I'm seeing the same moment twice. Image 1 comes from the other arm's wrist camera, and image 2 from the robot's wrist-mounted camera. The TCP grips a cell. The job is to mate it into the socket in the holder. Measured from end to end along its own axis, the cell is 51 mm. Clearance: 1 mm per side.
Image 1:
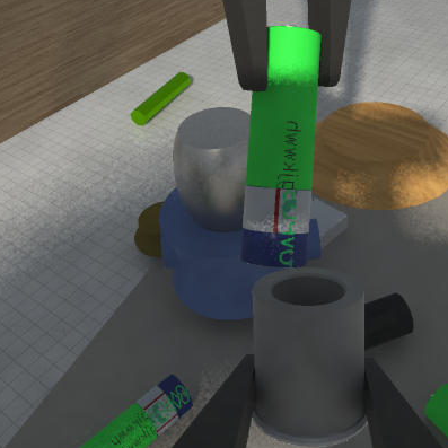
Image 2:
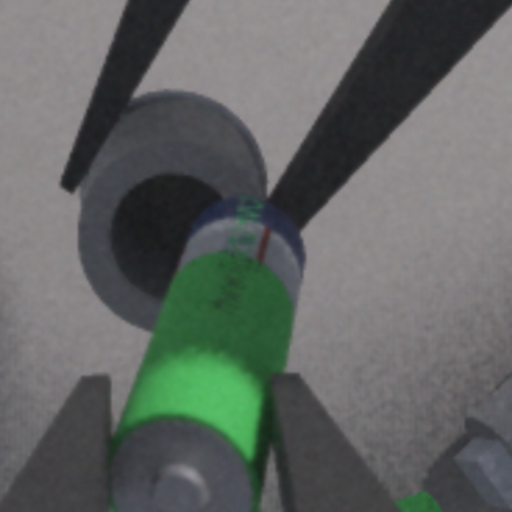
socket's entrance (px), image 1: [307, 288]
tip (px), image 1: [273, 262]
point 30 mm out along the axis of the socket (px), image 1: [305, 156]
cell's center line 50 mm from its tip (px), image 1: [288, 32]
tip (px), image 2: [246, 251]
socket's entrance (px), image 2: [173, 238]
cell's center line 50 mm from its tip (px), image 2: [180, 488]
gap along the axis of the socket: 8.1 mm
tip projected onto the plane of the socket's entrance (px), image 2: [243, 232]
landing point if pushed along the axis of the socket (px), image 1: [274, 298]

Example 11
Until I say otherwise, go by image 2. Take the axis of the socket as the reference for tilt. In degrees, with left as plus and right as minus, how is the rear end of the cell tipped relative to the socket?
+11°

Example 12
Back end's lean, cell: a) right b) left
b

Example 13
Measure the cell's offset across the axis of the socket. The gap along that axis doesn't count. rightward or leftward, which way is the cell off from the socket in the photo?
rightward

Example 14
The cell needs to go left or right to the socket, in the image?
Left

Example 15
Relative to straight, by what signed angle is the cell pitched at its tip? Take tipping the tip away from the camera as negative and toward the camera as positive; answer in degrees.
+7°

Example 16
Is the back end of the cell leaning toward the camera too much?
No

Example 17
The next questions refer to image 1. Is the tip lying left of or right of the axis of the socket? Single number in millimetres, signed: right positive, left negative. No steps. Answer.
-7.4

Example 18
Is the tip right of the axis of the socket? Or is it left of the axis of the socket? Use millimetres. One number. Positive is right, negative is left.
-7.4

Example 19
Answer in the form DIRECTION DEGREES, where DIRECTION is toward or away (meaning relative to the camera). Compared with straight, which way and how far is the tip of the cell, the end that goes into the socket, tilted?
toward 12

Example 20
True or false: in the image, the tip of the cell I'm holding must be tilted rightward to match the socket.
True

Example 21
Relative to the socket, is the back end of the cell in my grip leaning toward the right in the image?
Yes
